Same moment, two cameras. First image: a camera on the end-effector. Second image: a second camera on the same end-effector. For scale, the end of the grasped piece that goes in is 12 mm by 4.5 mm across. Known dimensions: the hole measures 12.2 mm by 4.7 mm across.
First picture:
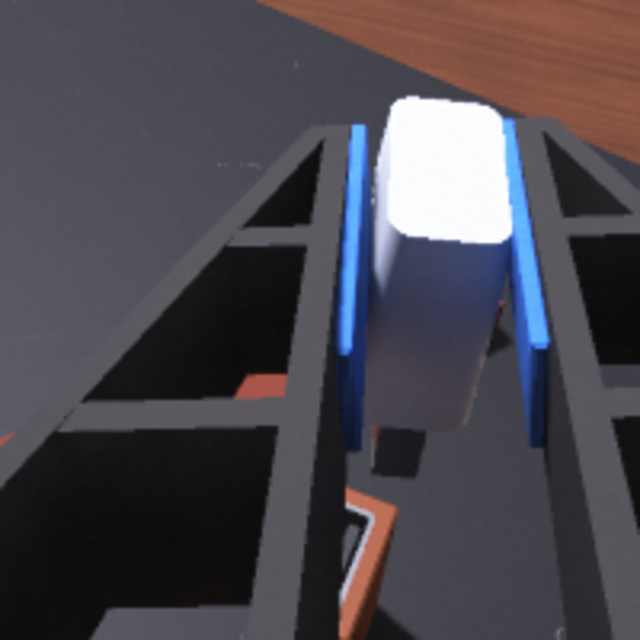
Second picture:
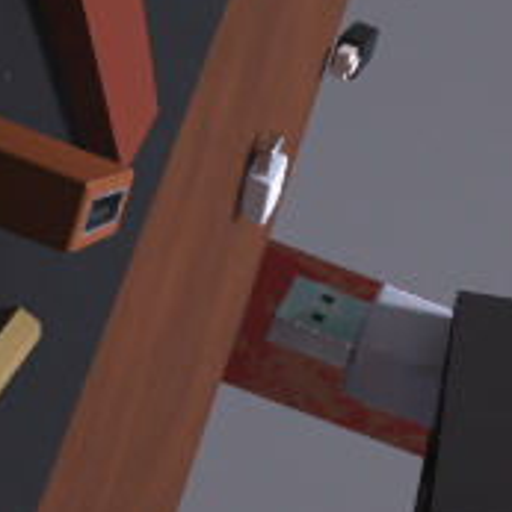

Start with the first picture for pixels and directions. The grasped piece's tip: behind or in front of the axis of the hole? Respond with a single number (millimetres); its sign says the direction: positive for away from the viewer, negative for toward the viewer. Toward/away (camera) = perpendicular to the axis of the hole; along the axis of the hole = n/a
-0.5
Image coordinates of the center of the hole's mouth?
[334, 554]
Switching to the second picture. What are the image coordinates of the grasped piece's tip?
[281, 306]
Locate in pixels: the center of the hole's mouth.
[104, 210]
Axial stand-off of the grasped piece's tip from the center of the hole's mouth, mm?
27.5 mm
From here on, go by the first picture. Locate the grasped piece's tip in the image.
[394, 425]
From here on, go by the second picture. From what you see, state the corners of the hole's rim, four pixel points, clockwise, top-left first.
[92, 200], [123, 190], [114, 219], [82, 233]
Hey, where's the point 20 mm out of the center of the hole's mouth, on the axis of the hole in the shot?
[239, 263]
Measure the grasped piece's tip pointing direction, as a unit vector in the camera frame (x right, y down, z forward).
[-0.93, -0.36, -0.07]
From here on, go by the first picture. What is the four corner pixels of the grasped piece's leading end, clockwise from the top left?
[374, 374], [416, 378], [416, 480], [370, 476]
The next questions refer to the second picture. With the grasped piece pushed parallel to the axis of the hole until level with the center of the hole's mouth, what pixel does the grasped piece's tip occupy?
[96, 235]
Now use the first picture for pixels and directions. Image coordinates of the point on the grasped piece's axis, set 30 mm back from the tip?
[438, 213]
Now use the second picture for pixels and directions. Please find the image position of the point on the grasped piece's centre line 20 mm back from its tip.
[411, 356]
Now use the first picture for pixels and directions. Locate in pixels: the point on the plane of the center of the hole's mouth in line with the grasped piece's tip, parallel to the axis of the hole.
[365, 565]
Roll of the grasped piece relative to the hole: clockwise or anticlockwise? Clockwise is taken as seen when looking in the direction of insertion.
Anticlockwise
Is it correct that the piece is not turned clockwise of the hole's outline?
Yes
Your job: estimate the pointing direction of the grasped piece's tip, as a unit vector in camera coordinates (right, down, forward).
[-0.12, 0.78, 0.62]
